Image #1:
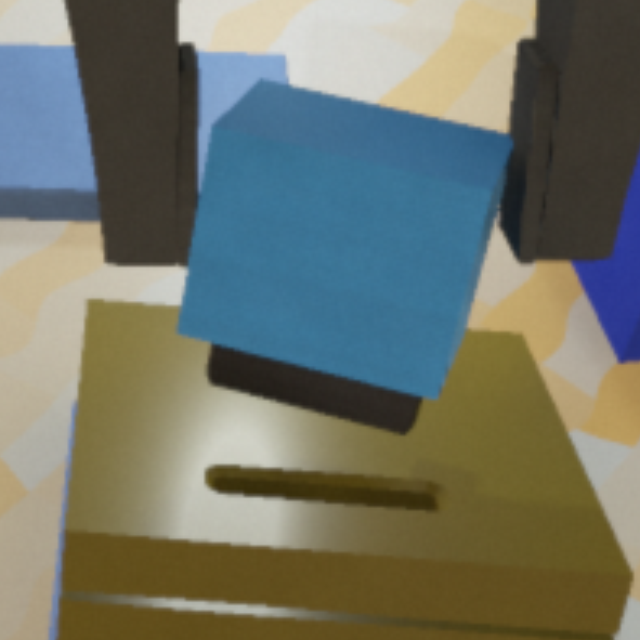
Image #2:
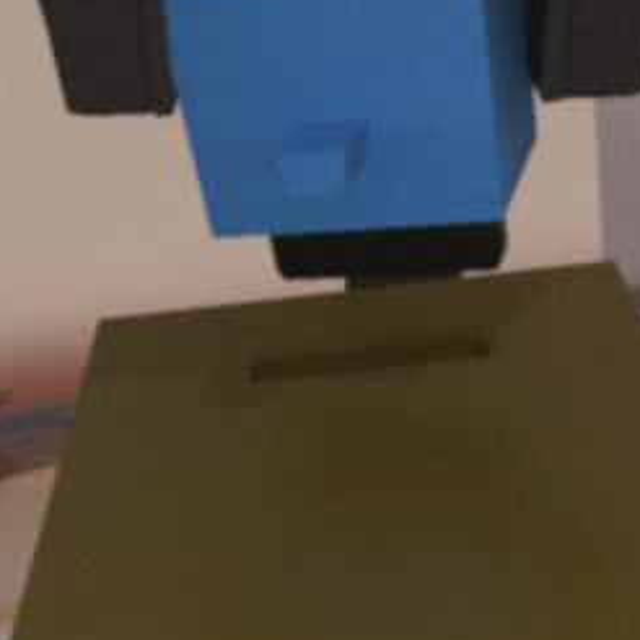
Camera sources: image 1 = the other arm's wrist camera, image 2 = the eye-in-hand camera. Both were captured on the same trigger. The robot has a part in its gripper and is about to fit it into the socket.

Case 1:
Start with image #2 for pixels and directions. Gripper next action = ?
Swing the part's back end 3 deg right, pivoting on its leading end. Roll it 16 deg counterclockwise, as seen from its back end. Move the part 3.1 mm left and 0.8 mm away from the camera. Then guide it straight in.
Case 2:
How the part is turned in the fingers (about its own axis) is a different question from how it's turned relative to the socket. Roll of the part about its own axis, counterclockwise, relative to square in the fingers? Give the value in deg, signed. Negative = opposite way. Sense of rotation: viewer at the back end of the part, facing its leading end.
-17
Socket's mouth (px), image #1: [327, 487]
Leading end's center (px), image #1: [309, 403]
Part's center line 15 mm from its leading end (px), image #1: [339, 267]
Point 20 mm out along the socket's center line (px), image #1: [355, 309]
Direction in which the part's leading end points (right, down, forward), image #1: [-0.13, 0.82, 0.55]
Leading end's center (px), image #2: [391, 267]
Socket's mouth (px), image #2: [367, 351]
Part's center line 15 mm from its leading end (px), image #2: [366, 110]
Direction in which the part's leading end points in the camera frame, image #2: [0.18, 0.78, 0.60]
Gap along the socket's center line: 9.1 mm
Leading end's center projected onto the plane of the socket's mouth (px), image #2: [399, 352]
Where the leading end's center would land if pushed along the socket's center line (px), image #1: [297, 481]
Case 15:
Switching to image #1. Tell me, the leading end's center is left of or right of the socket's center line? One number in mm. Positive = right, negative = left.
-3.2
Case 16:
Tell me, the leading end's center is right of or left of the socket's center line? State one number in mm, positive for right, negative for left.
-3.2
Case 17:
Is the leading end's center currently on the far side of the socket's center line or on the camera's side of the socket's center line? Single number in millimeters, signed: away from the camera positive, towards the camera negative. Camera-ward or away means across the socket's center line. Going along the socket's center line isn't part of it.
0.3
